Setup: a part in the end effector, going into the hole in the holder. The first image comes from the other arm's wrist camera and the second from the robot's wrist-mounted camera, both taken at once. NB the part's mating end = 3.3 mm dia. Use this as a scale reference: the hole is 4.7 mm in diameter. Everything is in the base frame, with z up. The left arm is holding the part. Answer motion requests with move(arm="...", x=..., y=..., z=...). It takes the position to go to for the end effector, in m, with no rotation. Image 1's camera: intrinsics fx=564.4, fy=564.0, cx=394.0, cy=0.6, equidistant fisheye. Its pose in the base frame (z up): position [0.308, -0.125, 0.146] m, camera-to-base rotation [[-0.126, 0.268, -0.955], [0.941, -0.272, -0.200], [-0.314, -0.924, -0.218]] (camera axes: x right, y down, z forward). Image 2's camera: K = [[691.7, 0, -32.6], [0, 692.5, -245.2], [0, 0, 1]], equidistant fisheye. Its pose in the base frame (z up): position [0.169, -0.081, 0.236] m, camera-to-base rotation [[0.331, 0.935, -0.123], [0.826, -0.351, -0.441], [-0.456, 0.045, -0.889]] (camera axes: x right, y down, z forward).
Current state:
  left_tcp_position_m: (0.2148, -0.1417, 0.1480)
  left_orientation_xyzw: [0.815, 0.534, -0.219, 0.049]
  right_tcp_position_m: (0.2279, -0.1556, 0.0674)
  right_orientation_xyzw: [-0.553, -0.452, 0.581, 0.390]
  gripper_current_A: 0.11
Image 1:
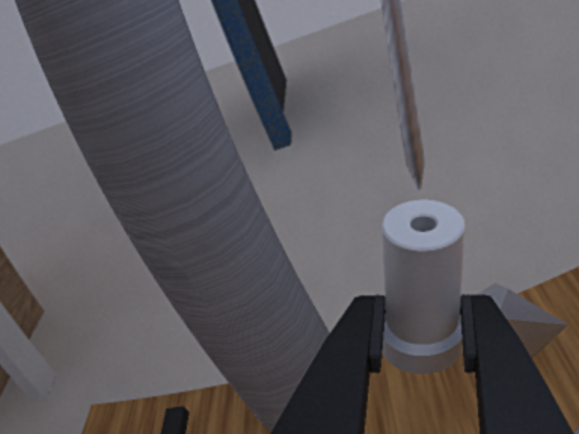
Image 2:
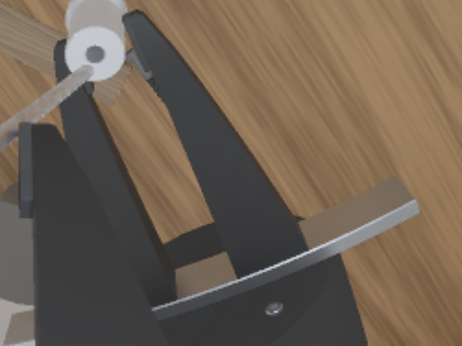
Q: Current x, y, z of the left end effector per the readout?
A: (0.2148, -0.1417, 0.1480)
